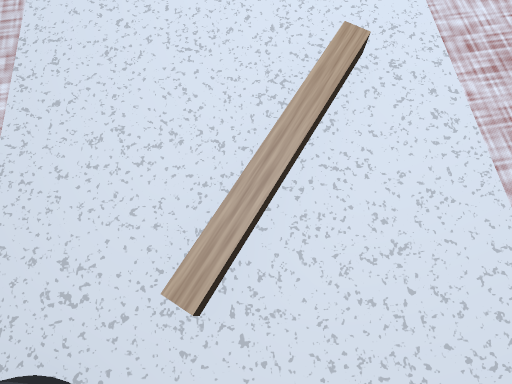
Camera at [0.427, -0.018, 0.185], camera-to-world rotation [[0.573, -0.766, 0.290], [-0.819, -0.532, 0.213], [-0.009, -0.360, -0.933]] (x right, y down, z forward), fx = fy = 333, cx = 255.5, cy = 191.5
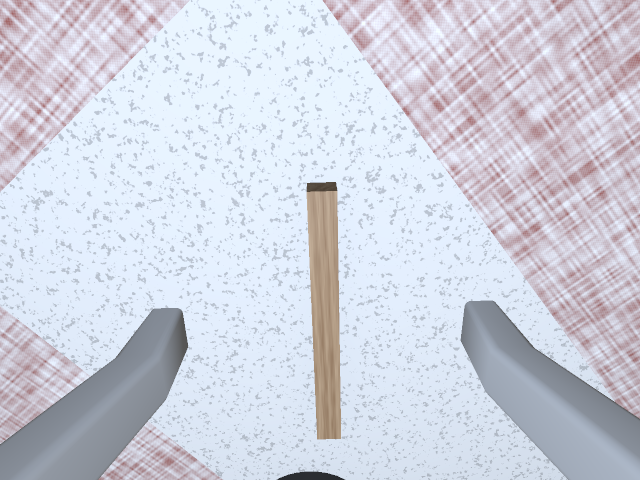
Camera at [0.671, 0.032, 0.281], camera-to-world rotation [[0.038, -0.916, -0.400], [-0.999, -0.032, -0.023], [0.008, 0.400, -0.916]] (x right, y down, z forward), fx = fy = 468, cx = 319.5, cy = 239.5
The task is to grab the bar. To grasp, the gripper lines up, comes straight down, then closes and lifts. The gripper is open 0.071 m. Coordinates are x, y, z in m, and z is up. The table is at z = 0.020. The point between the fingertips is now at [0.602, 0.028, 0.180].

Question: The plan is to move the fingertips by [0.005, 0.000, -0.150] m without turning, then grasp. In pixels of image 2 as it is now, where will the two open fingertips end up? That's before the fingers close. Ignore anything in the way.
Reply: [255, 163] and [386, 160]

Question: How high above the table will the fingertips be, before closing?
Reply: 0.011 m

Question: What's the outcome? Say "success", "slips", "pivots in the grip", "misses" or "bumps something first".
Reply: misses
